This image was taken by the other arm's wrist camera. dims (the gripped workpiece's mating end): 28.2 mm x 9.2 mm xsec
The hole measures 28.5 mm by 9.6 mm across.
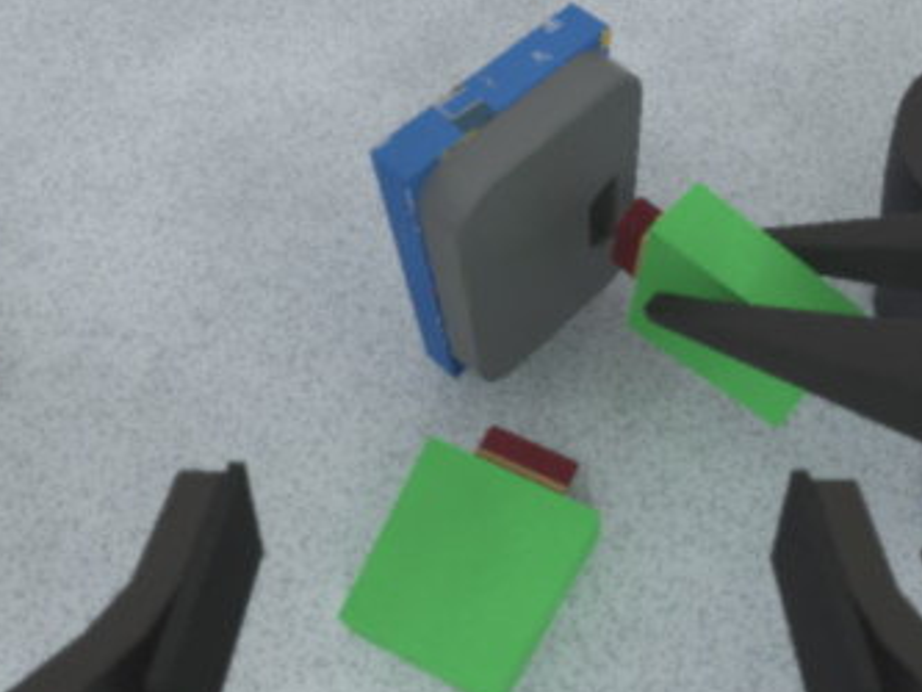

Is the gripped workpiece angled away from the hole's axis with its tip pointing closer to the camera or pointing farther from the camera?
closer
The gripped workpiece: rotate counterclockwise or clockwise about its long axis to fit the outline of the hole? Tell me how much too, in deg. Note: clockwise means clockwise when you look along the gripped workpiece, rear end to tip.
0 deg
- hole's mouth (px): (603, 218)
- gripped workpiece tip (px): (624, 232)
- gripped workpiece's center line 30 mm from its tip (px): (709, 295)
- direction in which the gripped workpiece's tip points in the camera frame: [-0.75, -0.59, 0.29]
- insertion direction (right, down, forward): [-0.72, -0.58, 0.39]
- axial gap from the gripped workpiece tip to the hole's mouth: 7.9 mm
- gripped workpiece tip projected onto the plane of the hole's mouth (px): (603, 217)
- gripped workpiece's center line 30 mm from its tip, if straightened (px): (707, 293)
